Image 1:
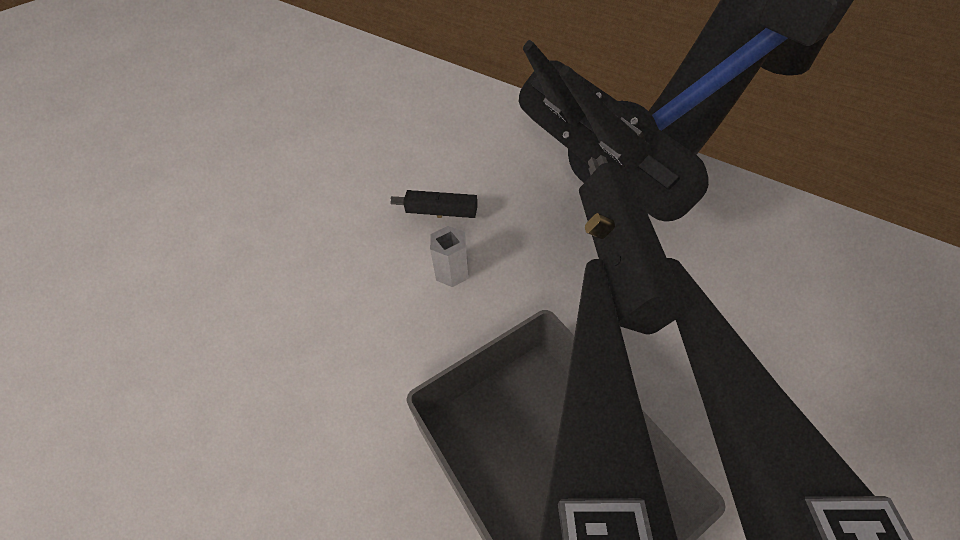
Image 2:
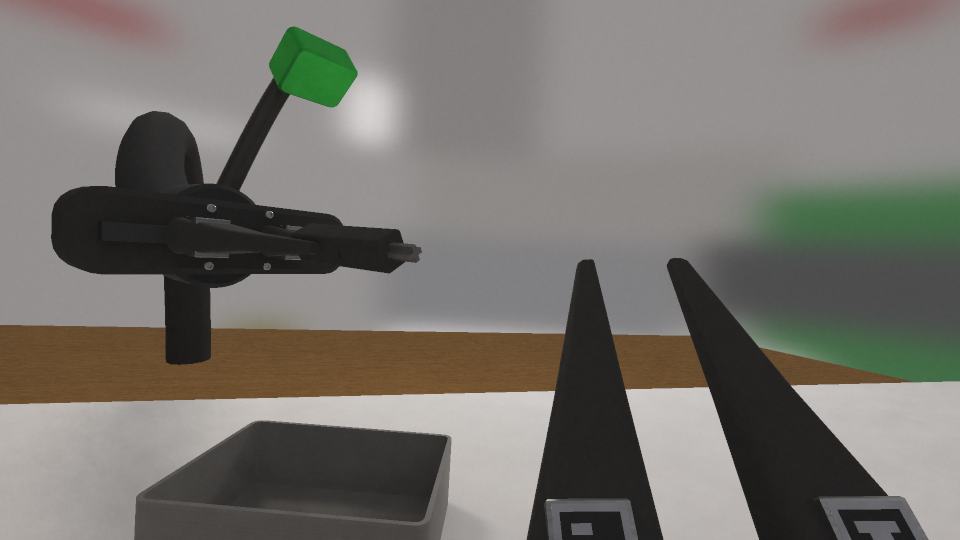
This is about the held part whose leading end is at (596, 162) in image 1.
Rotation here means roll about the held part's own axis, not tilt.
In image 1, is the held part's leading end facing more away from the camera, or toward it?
Away
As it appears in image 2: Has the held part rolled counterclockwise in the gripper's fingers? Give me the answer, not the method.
Yes
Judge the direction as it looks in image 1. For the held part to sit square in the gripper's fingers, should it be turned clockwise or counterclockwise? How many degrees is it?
30 degrees counterclockwise
